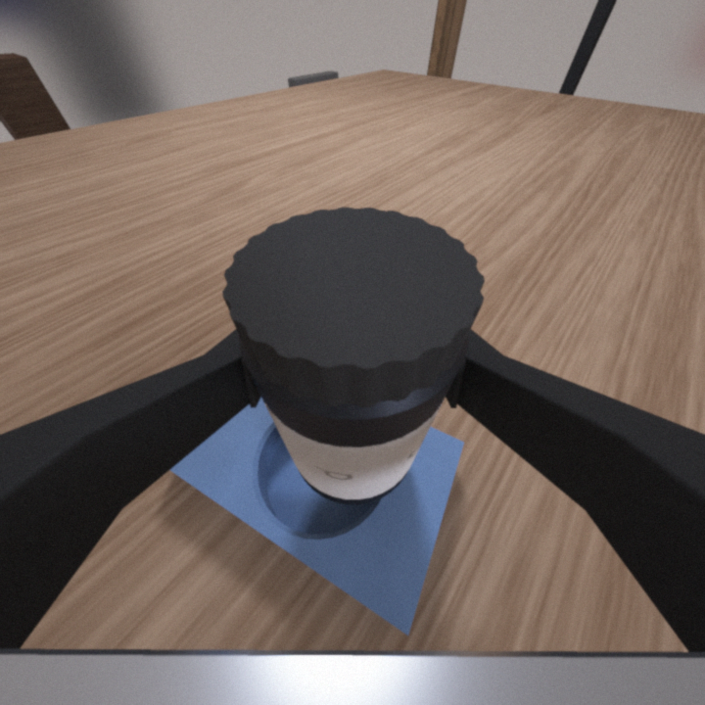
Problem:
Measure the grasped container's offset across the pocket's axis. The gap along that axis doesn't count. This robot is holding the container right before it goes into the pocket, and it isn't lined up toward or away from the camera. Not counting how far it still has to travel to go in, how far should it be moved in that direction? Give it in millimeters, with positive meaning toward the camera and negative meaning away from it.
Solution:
+1.7 mm

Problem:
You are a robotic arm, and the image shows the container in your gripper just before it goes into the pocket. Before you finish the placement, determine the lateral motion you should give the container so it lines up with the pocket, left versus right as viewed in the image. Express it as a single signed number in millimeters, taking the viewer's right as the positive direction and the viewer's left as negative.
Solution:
-15.3 mm
